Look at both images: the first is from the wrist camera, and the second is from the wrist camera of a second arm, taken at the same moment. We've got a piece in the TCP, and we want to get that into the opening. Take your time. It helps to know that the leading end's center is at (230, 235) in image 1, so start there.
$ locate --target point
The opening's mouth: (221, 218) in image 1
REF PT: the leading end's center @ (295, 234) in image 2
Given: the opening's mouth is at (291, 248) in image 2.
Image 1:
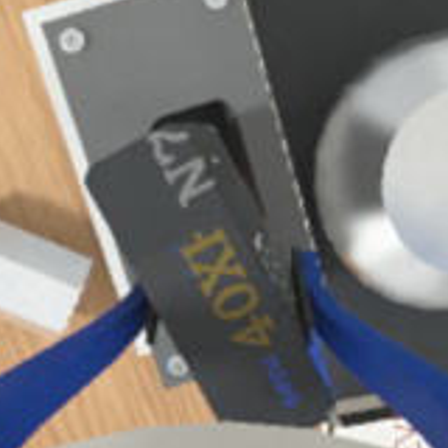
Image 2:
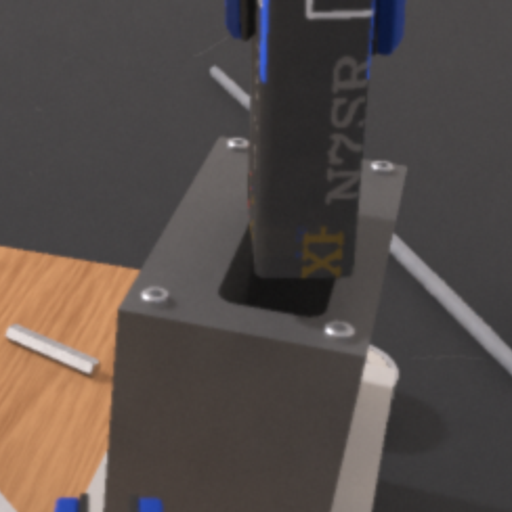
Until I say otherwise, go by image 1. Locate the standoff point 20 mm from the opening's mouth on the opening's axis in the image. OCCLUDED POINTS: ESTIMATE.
(230, 234)
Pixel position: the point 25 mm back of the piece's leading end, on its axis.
(225, 251)
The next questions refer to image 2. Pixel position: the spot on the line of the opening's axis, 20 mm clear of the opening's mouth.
(308, 150)
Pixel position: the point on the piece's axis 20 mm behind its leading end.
(301, 127)
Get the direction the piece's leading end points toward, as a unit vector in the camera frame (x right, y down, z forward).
[0.04, 0.86, 0.51]
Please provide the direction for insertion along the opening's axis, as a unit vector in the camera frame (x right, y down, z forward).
[-0.05, 0.78, 0.62]
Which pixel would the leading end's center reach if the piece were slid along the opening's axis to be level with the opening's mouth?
(291, 256)
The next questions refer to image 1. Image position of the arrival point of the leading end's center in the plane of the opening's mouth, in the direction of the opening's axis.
(228, 231)
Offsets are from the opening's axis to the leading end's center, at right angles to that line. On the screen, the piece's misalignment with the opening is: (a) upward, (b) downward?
(b) downward
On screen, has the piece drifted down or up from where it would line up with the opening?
Down
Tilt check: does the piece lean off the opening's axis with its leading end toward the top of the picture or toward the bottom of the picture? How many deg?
Down, 4°
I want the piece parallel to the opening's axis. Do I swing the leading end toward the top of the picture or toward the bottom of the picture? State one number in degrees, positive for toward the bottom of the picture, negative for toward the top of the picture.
-4
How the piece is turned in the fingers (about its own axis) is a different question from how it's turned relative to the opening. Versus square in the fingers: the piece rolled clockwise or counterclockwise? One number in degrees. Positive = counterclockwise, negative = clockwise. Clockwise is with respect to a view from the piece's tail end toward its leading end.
29
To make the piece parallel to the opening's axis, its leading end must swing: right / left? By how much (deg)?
Left, 9°
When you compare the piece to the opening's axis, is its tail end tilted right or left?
Left
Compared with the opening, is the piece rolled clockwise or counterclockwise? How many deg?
Counterclockwise, 12°
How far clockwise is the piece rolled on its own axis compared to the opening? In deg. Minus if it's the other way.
-12
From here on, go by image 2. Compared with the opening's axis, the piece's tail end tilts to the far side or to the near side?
Far side
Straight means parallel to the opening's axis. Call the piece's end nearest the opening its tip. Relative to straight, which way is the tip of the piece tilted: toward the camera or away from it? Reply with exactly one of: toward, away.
toward
